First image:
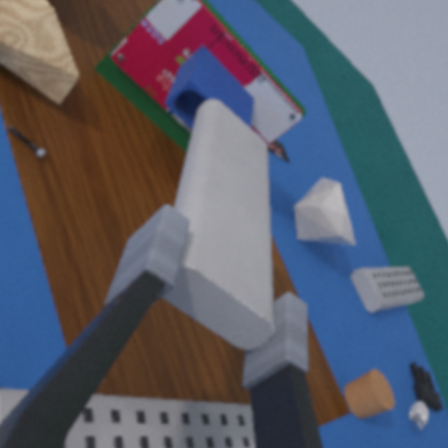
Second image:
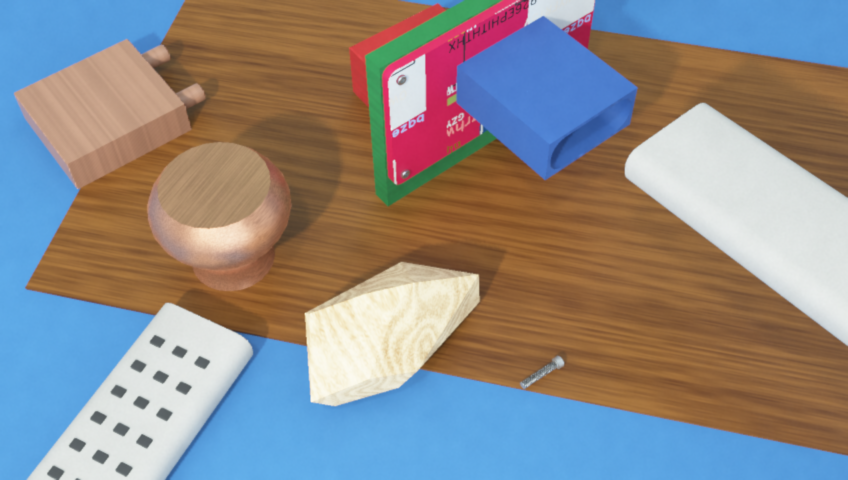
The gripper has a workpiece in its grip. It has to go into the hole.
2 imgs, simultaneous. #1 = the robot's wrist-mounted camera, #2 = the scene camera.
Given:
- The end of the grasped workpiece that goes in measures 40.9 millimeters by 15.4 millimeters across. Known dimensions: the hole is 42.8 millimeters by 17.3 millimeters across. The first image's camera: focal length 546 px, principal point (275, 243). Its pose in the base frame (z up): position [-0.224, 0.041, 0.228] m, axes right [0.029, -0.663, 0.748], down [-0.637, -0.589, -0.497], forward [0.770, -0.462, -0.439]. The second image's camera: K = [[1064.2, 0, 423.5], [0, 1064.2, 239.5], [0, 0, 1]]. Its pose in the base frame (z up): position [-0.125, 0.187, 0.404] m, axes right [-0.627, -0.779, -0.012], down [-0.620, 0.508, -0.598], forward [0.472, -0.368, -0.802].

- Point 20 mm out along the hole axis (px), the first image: (202, 139)
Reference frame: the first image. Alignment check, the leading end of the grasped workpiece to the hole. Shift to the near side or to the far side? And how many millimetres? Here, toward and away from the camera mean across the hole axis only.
14.5 mm to the far side
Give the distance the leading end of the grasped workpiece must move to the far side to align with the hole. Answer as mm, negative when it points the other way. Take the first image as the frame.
14.5
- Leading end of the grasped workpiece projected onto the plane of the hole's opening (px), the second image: (605, 92)
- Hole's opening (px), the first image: (207, 121)
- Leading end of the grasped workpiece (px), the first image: (232, 132)
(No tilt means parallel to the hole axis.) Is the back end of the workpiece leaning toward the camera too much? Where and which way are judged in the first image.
Yes
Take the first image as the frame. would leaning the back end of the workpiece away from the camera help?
yes
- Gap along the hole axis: 30.9 mm
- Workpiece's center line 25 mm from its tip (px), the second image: (719, 177)
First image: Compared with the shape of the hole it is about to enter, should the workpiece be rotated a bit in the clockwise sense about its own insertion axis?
Yes
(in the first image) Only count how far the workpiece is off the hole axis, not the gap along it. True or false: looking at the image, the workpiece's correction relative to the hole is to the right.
False
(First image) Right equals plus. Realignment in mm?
-14.2 mm
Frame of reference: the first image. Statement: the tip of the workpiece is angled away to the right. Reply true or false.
false
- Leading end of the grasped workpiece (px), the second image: (666, 140)
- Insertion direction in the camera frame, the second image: [-0.63, -0.62, 0.47]
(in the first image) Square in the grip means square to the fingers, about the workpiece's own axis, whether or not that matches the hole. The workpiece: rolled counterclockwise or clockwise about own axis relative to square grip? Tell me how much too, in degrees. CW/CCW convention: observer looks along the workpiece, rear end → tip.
1° clockwise
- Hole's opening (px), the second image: (591, 133)
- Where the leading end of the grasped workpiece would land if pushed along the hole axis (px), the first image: (237, 105)
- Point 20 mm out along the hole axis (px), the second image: (628, 164)
